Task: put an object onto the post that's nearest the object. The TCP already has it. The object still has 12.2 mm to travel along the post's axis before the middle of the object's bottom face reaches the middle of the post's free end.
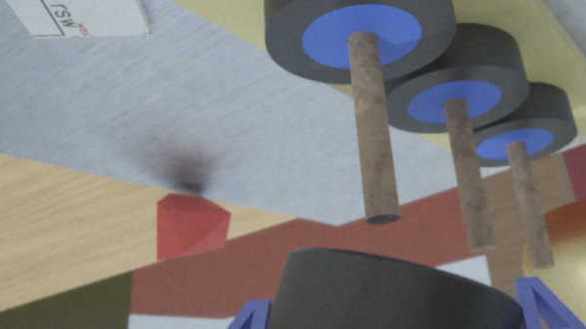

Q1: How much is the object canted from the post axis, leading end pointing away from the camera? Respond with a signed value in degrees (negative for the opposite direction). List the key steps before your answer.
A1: If it were straight, the object would be seen about 80° from end-on
It's seen about 82° from end-on
Its rear end leans 82 - 80 = 2° further from the camera, so its leading end points nearer to the camera
So: -2
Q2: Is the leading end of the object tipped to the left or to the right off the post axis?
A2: Right
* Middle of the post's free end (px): (383, 219)
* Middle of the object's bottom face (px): (403, 281)
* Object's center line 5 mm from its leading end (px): (397, 309)
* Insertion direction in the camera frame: [-0.13, -0.86, 0.49]
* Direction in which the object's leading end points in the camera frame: [0.21, -0.86, 0.47]
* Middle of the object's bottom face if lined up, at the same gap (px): (390, 283)
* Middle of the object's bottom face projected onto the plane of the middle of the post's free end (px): (395, 217)
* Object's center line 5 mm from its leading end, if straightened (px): (406, 309)
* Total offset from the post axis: 2.4 mm
